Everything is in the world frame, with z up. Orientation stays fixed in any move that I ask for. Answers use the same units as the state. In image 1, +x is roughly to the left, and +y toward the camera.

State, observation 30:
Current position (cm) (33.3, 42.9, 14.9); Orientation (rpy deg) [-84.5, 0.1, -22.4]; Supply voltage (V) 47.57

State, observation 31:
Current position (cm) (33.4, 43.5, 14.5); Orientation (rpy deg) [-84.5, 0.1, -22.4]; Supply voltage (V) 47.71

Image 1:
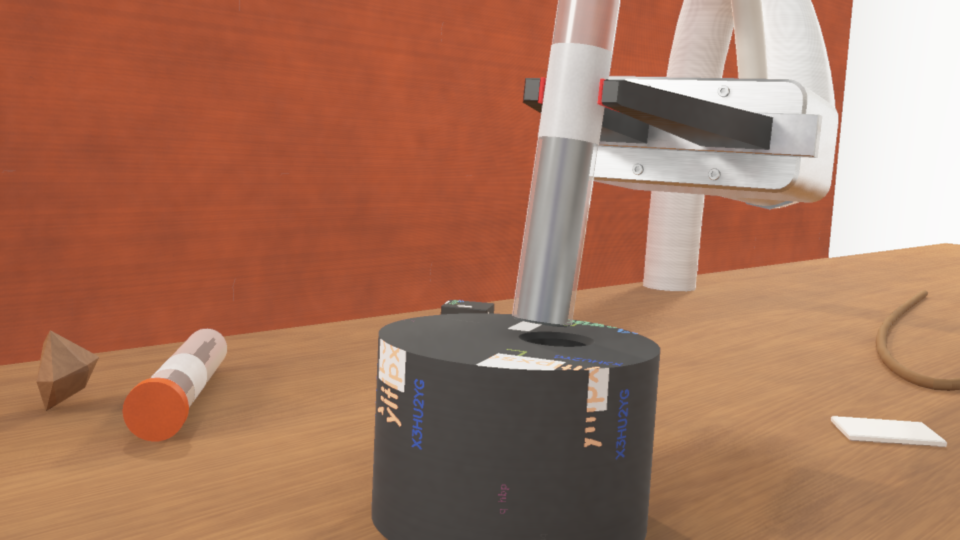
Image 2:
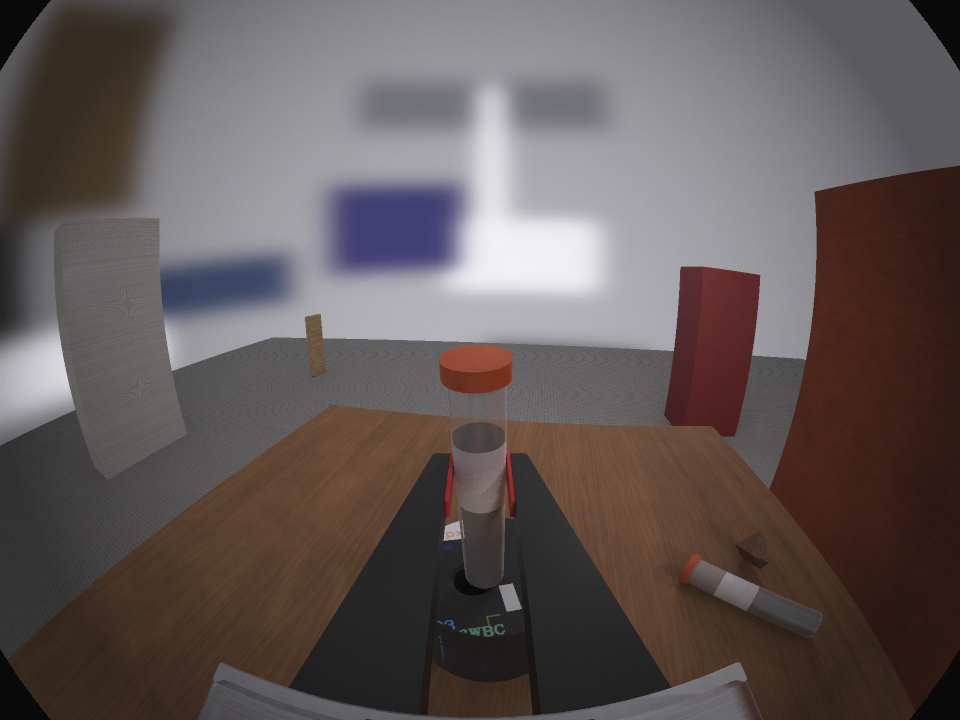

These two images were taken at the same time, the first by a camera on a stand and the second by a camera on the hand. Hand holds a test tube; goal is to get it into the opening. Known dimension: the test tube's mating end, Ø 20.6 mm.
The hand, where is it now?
(33.4, 43.5, 14.5)
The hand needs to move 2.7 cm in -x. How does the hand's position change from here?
(-2.7, 0.0, 0.0)
